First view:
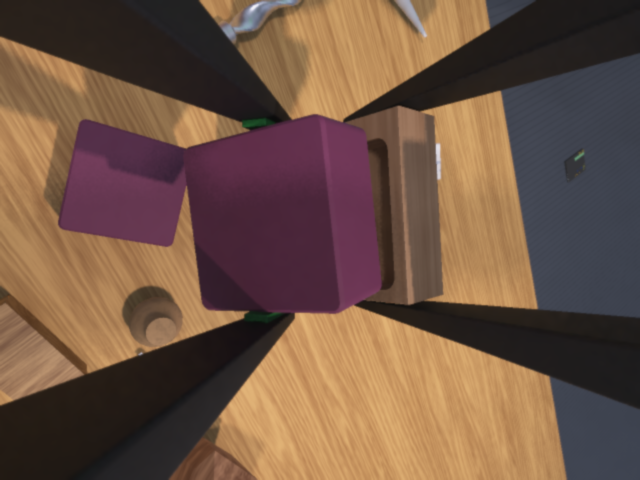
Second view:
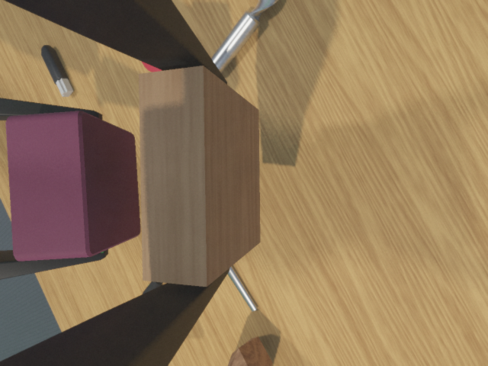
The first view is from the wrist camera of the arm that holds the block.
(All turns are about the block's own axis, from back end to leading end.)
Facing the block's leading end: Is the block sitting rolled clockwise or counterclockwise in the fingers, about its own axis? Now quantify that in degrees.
Clockwise, 5 deg
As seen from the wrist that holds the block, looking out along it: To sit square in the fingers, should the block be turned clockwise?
Yes
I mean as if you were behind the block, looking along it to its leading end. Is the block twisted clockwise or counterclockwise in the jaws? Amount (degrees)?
Counterclockwise, 5 deg
